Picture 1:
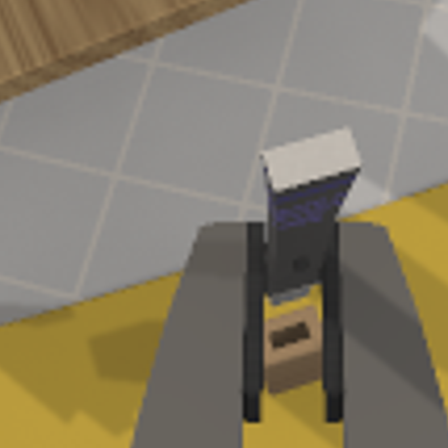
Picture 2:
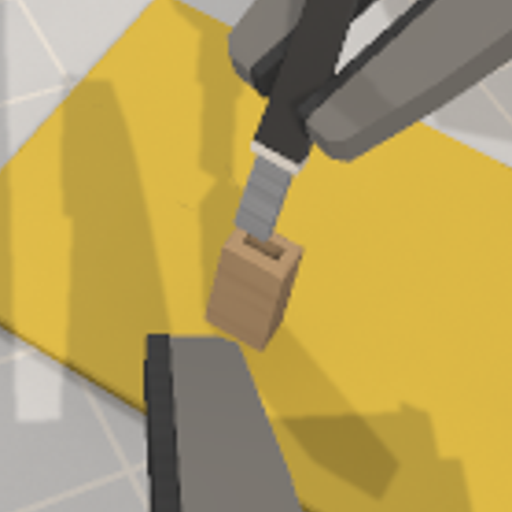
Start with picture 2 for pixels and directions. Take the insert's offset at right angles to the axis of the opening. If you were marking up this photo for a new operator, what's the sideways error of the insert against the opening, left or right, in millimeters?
Left, 2 mm
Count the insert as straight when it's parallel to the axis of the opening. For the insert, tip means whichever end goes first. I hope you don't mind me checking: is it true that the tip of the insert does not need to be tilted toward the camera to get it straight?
Yes
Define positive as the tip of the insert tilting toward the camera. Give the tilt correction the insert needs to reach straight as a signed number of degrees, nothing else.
-10
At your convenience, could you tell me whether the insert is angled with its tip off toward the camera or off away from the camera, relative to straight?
Toward
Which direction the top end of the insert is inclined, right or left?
It is inclined to the right.
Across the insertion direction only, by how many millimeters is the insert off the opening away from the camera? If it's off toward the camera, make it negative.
-4 mm
